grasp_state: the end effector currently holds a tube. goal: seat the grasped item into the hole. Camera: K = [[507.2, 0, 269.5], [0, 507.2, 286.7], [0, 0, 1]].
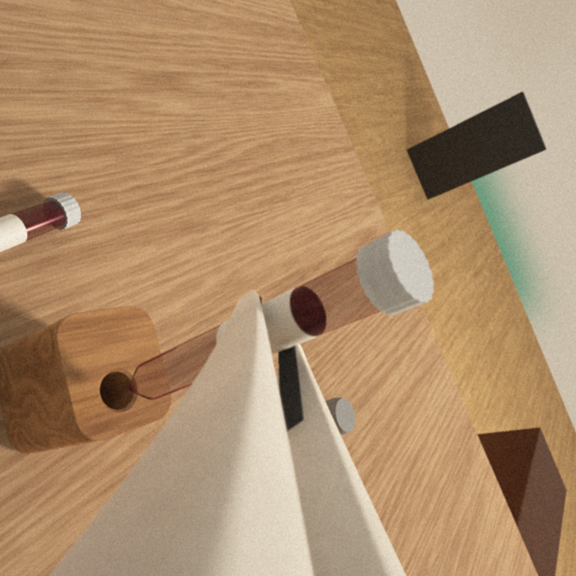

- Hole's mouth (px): (118,389)
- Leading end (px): (132,388)
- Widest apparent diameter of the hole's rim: 39 px
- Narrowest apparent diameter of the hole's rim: 34 px
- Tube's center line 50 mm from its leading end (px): (230,345)
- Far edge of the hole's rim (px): (134,385)
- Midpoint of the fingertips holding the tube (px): (270,321)
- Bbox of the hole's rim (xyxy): [101, 370, 135, 409]
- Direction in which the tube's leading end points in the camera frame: [-0.68, 0.35, 0.64]
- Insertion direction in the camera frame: [-0.73, 0.29, 0.62]
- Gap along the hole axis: 0.98 cm
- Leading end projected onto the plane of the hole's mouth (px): (116,392)
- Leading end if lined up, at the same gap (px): (135,385)
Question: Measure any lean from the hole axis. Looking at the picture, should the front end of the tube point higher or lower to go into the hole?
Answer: higher
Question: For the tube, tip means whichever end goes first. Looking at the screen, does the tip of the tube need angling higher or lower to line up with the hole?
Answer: Higher
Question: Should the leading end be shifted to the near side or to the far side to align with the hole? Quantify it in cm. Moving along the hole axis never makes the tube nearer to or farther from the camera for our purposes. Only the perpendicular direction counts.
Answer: Far side, 0.11 cm
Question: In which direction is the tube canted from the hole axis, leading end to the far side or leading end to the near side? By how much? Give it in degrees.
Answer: Far side, 3 deg
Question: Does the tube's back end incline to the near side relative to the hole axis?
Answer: Yes
